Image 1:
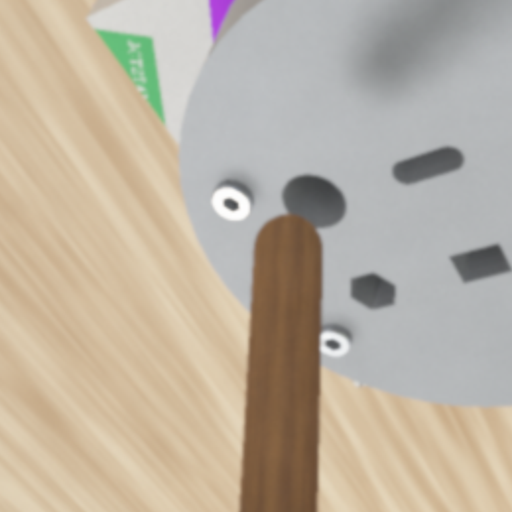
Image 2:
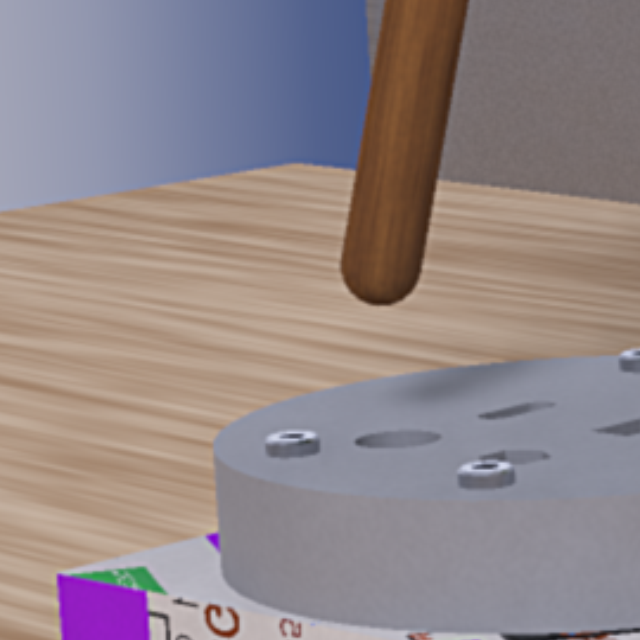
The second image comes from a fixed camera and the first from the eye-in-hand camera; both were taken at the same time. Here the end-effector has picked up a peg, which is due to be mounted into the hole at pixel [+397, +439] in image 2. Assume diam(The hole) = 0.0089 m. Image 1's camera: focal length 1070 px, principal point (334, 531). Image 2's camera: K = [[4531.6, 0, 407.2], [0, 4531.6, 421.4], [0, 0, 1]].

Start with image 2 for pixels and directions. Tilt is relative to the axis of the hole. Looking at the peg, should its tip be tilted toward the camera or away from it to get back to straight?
toward
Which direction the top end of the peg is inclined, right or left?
It is inclined to the right.
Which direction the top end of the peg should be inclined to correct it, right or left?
It should be inclined to the left.
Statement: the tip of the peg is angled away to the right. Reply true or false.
false
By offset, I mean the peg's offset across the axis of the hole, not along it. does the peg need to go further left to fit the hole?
no
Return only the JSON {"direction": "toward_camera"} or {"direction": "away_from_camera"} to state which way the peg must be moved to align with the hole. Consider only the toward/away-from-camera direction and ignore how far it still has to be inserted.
{"direction": "toward_camera"}
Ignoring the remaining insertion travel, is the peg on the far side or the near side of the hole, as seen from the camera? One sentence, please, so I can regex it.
It is on the far side.
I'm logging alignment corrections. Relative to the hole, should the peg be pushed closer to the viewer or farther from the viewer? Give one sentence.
It should be pushed closer to the viewer.
